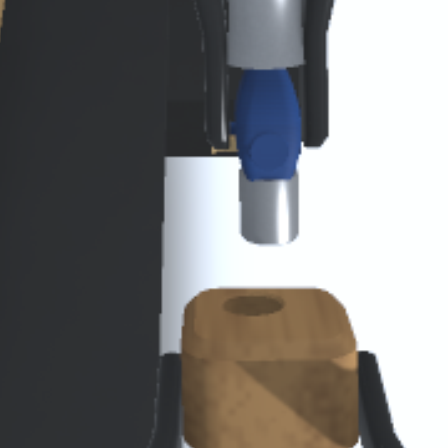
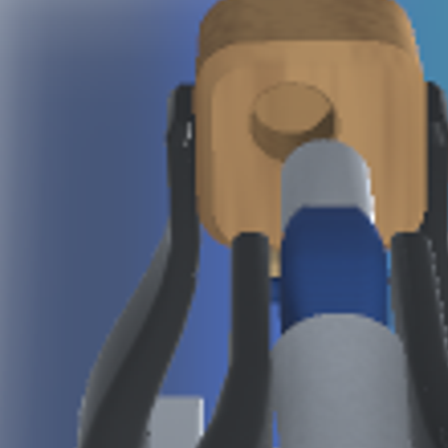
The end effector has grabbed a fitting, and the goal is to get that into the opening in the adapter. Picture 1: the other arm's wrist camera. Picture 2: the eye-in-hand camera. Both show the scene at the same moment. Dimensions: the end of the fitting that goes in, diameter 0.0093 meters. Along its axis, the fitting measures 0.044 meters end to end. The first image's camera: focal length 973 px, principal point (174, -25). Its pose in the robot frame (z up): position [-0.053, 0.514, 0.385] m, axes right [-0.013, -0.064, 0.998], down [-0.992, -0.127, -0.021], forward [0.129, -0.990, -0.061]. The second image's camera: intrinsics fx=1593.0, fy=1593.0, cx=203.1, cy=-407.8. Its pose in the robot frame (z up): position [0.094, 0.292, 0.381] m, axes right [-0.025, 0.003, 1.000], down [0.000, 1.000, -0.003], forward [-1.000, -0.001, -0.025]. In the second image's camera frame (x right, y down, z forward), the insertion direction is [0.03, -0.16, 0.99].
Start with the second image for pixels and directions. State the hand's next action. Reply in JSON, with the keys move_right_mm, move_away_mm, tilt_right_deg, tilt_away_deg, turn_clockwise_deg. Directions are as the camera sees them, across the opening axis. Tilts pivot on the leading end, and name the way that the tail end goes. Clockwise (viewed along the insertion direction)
{"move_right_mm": -3.1, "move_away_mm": 0.0, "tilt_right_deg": 0, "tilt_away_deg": -6, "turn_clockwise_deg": 0}
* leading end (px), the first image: (269, 234)
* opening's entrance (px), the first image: (251, 303)
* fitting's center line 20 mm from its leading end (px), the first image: (267, 112)
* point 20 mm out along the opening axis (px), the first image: (248, 179)
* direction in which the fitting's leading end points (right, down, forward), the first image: [0.03, 0.99, 0.14]
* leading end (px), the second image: (324, 176)
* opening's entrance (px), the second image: (292, 126)
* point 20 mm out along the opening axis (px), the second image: (297, 224)
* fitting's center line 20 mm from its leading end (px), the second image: (334, 308)
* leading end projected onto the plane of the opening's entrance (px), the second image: (320, 124)
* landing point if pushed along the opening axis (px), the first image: (271, 302)
